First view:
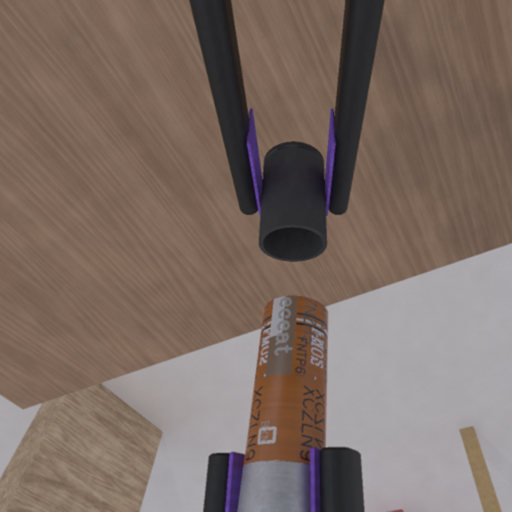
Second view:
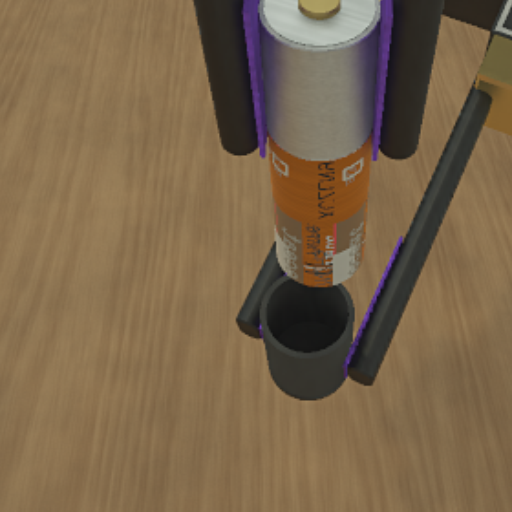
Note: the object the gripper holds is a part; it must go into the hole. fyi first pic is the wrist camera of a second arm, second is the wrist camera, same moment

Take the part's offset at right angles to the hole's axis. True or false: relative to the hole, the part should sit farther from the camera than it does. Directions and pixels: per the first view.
True
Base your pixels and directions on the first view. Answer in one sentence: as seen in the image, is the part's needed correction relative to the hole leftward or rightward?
Its needed correction is leftward.
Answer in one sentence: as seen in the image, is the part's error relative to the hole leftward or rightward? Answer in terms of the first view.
Its error is rightward.
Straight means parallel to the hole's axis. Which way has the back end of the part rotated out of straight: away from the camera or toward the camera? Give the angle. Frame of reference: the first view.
Toward the camera, 7.2°
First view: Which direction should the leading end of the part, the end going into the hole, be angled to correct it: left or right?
left
